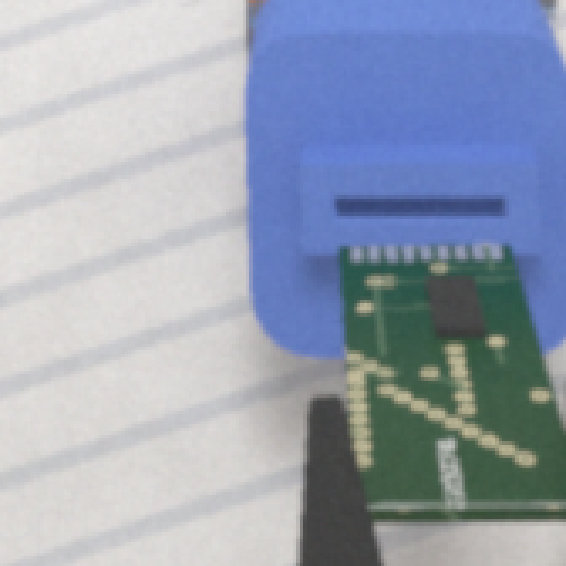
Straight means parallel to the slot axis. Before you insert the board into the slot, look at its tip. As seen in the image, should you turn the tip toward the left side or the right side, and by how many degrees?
The right side, 2 degrees
